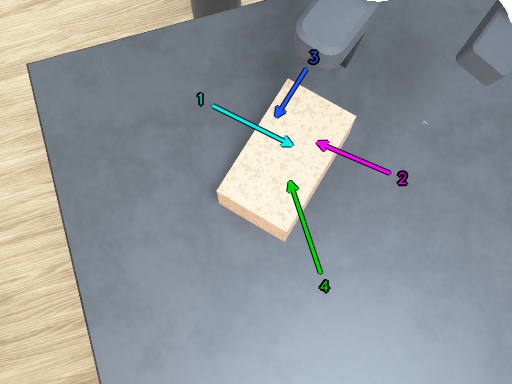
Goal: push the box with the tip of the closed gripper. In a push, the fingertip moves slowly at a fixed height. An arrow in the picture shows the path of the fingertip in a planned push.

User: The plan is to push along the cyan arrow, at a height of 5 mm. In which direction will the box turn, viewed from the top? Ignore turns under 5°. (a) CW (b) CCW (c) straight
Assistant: a

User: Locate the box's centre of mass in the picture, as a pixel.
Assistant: (286, 160)
